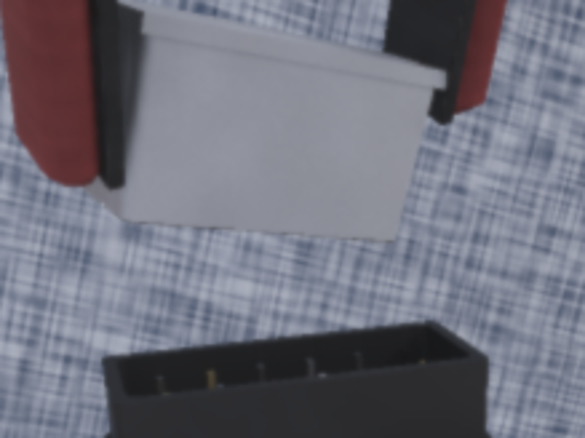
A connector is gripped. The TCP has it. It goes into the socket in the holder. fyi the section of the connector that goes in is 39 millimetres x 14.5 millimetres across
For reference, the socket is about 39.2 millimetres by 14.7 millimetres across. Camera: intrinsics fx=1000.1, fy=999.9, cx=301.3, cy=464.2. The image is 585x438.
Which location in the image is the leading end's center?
[244, 216]

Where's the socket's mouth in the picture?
[290, 358]

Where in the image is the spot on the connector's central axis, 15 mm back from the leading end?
[267, 93]

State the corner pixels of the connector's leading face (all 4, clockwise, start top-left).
[77, 187], [340, 212], [398, 243], [121, 223]

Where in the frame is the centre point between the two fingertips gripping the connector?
[265, 128]

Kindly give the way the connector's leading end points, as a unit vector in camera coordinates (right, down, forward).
[-0.21, 0.88, 0.43]

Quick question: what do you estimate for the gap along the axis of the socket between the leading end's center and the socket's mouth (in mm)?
13.4

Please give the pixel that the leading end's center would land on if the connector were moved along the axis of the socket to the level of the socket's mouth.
[250, 319]

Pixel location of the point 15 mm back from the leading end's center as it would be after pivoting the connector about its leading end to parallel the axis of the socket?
[236, 90]

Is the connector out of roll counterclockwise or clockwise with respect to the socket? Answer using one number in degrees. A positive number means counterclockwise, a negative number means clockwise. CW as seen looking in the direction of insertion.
17

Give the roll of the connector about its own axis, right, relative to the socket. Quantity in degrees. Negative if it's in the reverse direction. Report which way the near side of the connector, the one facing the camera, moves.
17

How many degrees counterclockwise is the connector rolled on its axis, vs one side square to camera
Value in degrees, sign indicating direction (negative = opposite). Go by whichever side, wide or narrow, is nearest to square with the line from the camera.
30

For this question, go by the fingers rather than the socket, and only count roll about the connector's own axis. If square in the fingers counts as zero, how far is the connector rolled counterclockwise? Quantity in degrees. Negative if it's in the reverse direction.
0

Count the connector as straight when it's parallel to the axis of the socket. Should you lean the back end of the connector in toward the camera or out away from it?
away

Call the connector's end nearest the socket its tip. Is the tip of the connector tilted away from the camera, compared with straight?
Yes

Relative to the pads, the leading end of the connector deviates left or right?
left

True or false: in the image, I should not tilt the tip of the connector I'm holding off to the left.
True

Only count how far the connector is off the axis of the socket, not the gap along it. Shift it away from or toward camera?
Toward

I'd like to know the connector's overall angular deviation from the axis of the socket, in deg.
15
